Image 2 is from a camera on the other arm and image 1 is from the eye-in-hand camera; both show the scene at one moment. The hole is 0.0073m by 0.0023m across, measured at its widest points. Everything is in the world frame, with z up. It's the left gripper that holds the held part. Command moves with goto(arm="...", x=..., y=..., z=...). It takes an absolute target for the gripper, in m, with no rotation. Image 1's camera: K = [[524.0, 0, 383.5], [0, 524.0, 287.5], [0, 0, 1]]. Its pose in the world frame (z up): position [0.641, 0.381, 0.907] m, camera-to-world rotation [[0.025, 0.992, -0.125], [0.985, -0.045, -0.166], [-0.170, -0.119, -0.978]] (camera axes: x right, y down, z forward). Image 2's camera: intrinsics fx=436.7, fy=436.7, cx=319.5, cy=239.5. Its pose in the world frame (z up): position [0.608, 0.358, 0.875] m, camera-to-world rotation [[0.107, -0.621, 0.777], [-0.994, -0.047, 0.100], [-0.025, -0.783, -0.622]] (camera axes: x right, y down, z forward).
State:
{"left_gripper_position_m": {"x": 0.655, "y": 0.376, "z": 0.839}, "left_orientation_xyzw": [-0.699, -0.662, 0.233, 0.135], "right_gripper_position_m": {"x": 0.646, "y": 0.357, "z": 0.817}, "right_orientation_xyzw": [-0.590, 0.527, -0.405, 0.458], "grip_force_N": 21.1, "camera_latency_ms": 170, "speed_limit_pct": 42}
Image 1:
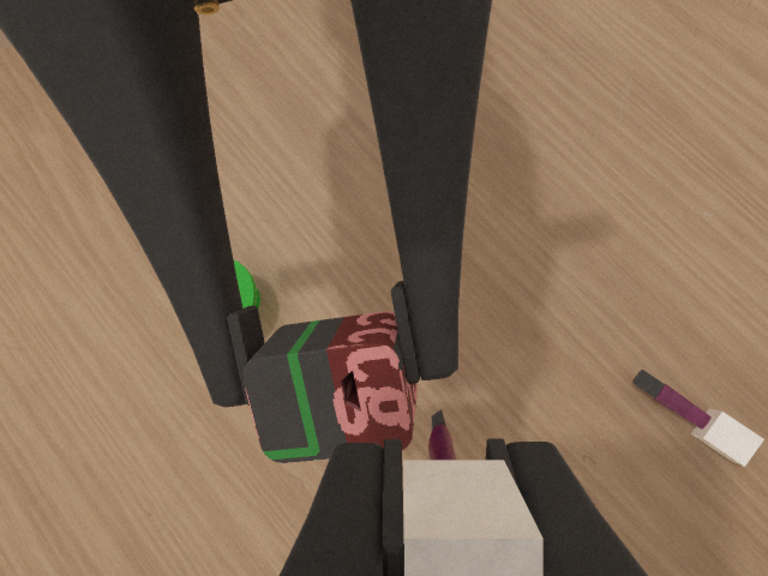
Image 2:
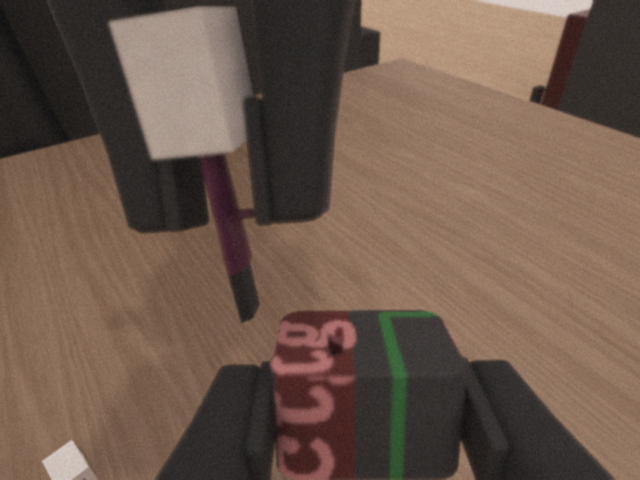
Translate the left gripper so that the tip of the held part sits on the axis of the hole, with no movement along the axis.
goto(arm="left", x=0.650, y=0.363, z=0.841)
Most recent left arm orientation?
[-0.699, -0.662, 0.233, 0.135]
